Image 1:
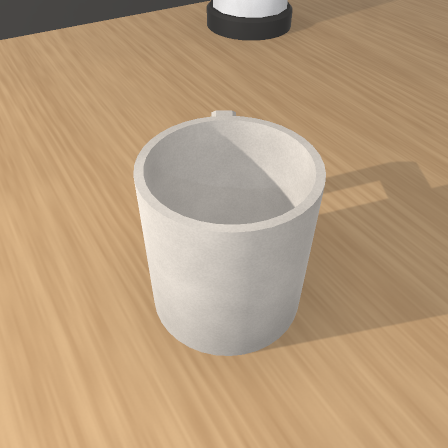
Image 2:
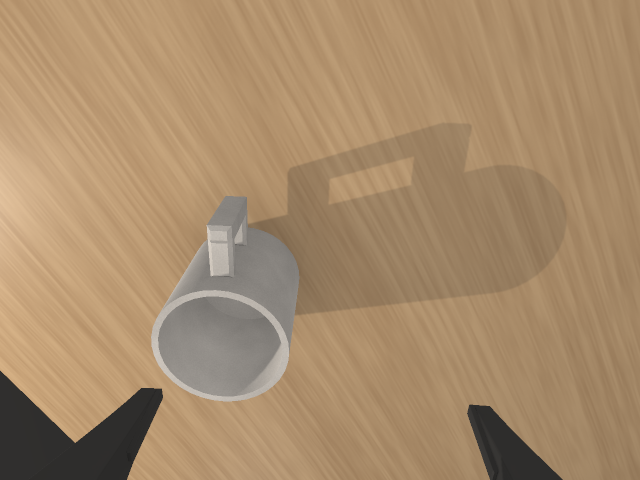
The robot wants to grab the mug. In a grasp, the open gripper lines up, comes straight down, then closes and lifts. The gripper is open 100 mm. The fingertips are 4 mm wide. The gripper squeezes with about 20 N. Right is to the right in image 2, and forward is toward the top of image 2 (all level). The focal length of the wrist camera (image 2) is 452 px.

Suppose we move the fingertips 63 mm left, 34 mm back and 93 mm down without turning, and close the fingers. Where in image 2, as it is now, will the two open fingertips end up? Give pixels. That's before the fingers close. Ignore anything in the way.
(116, 314) and (297, 323)

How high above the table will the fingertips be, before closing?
54 mm

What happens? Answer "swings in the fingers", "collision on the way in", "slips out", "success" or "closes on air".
success
